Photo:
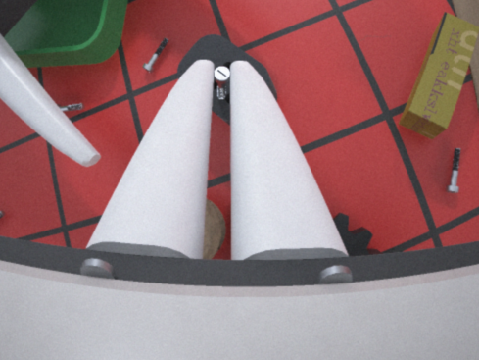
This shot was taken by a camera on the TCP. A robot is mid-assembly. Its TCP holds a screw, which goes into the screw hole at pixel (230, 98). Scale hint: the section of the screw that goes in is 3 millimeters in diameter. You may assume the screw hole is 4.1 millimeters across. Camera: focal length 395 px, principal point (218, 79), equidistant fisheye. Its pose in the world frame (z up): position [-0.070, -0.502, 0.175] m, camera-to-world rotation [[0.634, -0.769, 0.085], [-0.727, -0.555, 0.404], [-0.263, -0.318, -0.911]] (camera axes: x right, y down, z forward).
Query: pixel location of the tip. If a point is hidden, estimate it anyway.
(221, 95)
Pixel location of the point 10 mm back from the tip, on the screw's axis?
(221, 83)
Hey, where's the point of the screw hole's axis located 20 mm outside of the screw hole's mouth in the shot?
(216, 81)
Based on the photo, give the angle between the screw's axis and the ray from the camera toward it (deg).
25°
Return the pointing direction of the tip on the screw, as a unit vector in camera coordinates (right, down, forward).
[0.00, 0.47, 0.88]
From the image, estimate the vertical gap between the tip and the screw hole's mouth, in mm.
0.6 mm
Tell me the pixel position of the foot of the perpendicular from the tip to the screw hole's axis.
(230, 97)
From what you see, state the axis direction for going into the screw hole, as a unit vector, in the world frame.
[0.00, 0.00, -1.00]
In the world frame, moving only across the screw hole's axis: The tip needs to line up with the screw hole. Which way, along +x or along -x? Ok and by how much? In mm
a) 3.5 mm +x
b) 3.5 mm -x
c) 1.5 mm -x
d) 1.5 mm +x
d
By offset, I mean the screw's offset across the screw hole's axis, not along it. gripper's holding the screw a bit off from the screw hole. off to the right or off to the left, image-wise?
to the left
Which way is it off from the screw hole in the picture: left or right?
Left
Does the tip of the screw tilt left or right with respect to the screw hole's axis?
left
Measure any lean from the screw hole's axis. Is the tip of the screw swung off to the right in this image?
No.
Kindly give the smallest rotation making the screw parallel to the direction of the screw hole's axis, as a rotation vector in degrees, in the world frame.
[-6, -17, 0]
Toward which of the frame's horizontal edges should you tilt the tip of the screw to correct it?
Toward the top edge
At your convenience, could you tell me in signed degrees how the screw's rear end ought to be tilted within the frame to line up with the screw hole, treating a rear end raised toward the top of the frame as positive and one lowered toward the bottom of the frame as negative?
-9°
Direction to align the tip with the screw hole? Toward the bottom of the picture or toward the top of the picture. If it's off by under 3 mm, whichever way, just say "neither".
neither
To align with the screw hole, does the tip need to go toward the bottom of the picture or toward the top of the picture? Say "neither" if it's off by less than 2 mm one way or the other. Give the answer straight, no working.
neither
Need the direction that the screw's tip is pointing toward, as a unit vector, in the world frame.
[-0.29, 0.10, -0.95]
